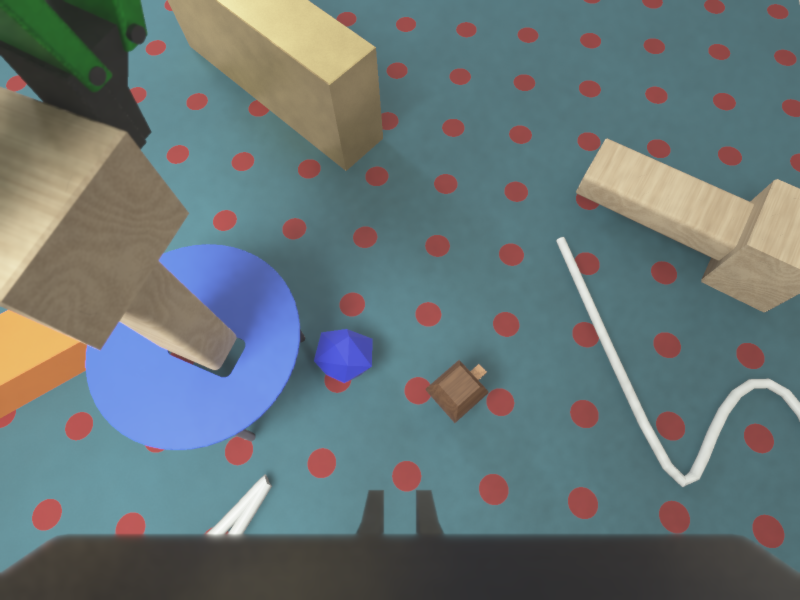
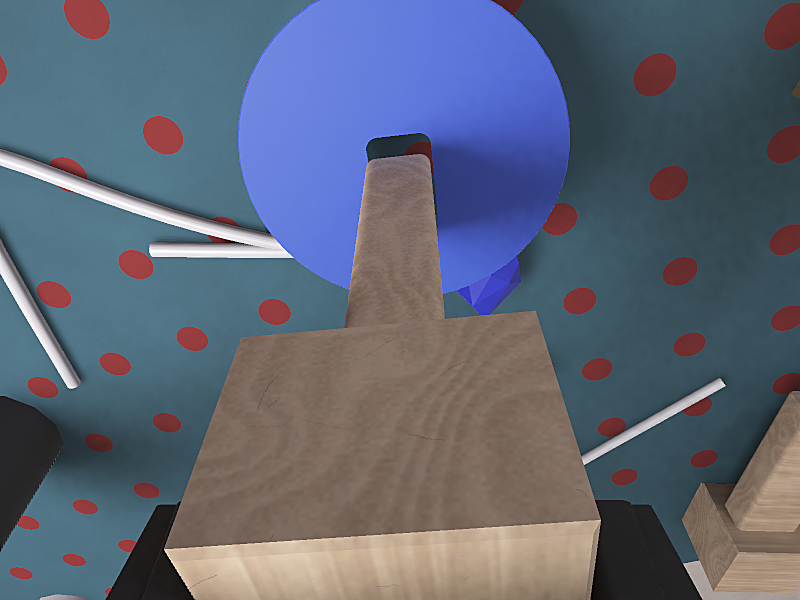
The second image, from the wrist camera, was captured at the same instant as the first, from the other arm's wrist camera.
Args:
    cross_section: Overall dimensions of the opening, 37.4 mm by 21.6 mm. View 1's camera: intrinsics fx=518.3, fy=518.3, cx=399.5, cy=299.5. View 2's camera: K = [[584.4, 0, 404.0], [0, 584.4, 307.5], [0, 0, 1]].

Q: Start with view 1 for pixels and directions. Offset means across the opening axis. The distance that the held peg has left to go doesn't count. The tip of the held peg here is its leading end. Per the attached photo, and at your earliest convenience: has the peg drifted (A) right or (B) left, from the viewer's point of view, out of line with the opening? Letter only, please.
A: A

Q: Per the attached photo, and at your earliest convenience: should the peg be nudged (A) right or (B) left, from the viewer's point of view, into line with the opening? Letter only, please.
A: B

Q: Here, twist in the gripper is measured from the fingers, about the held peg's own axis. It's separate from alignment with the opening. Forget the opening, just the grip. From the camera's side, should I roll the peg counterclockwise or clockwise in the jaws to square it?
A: clockwise

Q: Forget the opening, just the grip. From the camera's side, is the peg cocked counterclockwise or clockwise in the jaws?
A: counterclockwise

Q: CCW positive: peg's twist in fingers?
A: +7°
